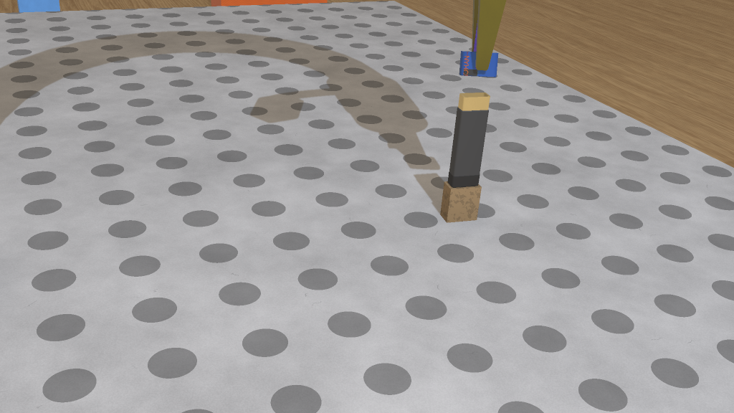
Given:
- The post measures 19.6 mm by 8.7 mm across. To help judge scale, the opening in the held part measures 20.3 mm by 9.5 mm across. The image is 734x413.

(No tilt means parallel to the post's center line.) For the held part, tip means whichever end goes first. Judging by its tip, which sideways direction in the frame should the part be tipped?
Left
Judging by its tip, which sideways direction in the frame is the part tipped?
Right
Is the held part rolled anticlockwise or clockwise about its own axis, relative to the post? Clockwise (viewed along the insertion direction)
clockwise
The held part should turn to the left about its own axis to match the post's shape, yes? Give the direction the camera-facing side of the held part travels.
no
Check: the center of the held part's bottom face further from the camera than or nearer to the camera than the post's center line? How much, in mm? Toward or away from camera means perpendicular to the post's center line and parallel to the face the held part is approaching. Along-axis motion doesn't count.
10.0 mm further
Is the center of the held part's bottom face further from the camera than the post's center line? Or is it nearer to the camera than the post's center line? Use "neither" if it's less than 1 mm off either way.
further
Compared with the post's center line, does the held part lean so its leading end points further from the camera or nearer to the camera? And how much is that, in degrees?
14 degrees nearer
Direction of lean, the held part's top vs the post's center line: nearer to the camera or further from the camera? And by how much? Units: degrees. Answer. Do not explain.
14 degrees further
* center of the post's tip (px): [475, 94]
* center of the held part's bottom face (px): [477, 76]
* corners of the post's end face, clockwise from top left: [459, 93], [485, 92], [490, 96], [464, 97]
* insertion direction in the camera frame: [-0.06, 0.89, 0.45]
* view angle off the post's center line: 72 degrees
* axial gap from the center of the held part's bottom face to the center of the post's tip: 10.2 mm
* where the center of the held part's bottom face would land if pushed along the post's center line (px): [475, 90]
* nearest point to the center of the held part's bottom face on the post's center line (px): [476, 80]
